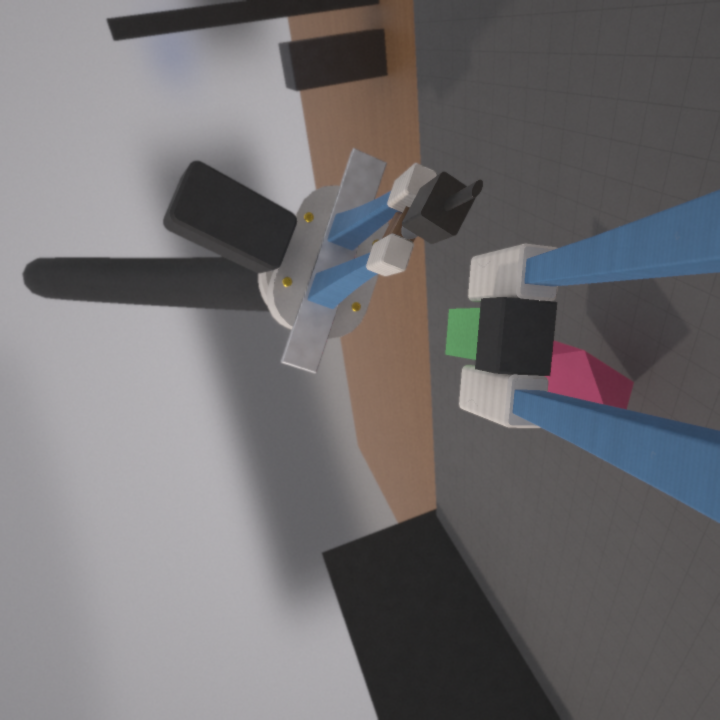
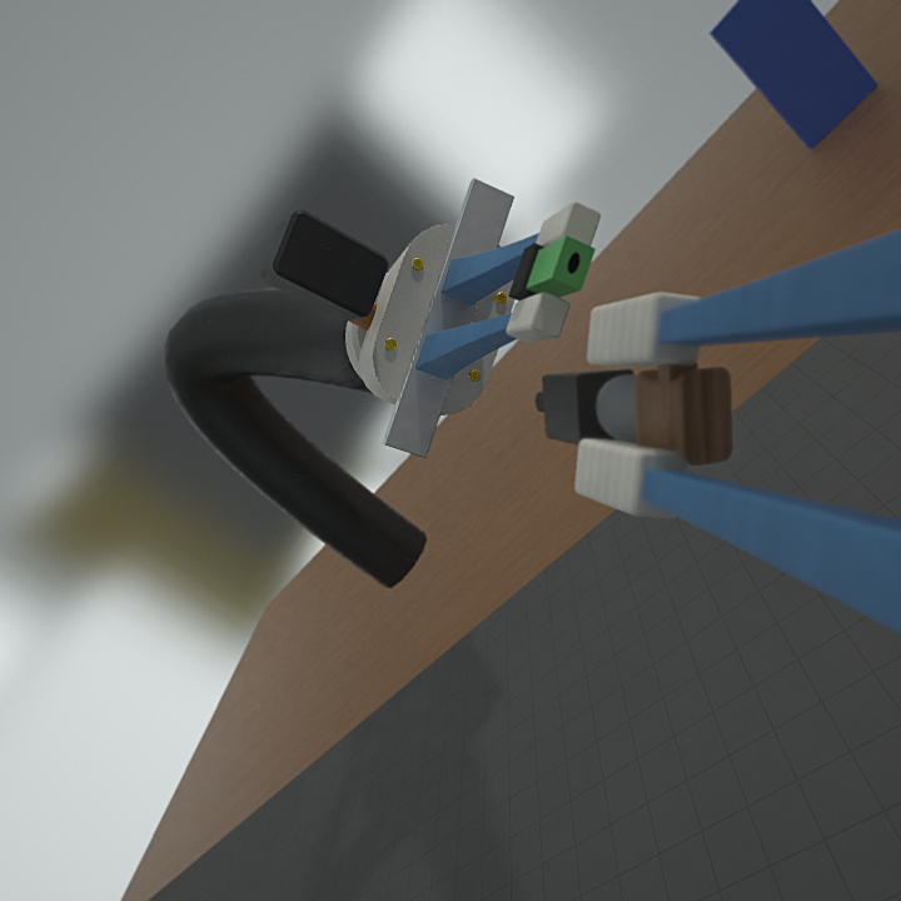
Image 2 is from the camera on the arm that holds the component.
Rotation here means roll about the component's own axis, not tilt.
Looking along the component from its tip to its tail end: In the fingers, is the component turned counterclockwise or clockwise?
clockwise
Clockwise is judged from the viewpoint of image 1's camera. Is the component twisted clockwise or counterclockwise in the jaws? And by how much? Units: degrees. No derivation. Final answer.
9 deg clockwise
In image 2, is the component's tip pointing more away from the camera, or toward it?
away
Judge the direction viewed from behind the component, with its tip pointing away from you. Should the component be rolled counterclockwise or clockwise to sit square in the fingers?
clockwise
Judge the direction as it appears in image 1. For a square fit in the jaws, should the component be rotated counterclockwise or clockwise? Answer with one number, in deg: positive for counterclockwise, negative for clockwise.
9
